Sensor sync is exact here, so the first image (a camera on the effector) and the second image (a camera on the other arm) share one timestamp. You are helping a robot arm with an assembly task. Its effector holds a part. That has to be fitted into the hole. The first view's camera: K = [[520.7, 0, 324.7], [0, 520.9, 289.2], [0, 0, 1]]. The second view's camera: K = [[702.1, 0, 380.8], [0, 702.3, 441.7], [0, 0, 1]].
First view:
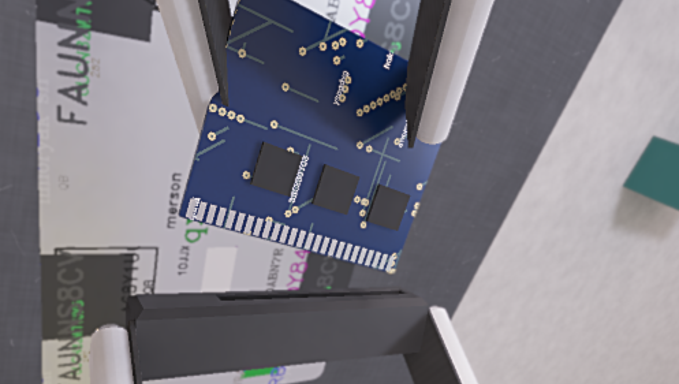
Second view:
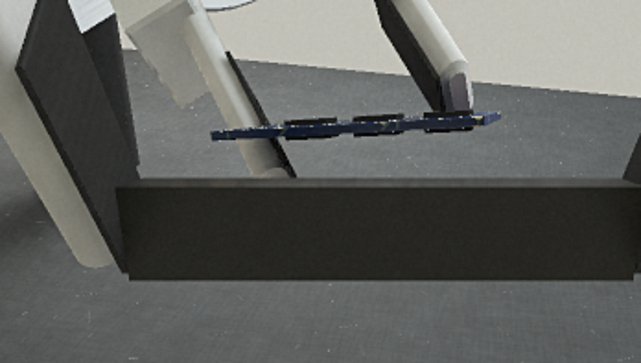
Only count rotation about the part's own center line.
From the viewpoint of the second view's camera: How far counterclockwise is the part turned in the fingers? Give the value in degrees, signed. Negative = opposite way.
-26
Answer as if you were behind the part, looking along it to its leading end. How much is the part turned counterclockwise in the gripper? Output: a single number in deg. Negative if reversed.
26
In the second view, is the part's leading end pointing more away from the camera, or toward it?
Toward
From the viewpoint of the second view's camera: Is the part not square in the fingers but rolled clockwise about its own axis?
Yes
